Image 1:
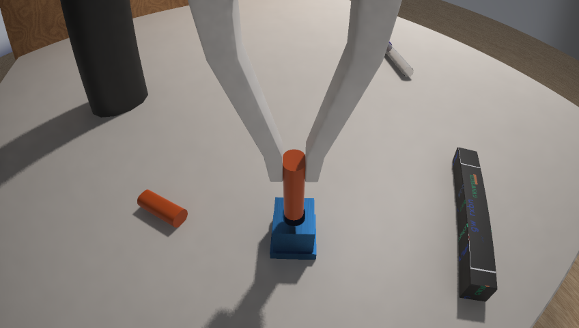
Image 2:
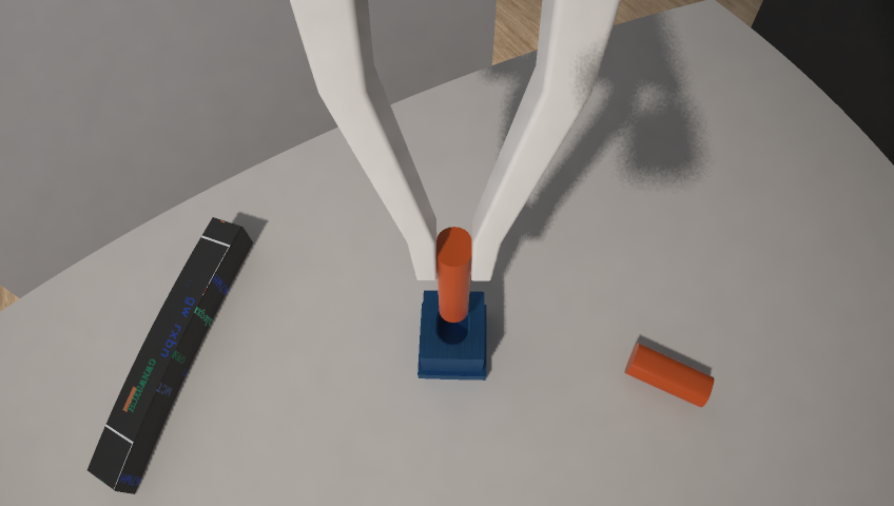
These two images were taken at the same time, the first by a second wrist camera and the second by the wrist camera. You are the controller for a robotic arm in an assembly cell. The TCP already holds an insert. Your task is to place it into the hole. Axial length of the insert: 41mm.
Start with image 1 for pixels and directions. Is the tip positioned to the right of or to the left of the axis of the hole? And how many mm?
0 mm
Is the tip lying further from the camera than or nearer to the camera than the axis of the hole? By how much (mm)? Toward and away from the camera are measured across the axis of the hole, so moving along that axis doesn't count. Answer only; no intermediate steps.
4 mm nearer
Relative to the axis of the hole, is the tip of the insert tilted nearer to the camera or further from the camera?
Further
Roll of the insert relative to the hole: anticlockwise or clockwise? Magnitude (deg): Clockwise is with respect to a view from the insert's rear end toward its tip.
1° anticlockwise
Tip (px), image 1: (293, 209)
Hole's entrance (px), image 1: (294, 214)
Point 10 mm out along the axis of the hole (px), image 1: (294, 204)
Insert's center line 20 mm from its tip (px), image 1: (293, 187)
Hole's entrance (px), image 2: (453, 324)
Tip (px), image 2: (453, 304)
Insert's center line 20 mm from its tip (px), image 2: (453, 278)
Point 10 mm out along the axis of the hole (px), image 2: (452, 314)
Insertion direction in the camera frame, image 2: [0.01, 0.49, 0.87]
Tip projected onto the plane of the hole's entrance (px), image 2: (453, 314)
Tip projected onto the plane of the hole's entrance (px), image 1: (293, 220)
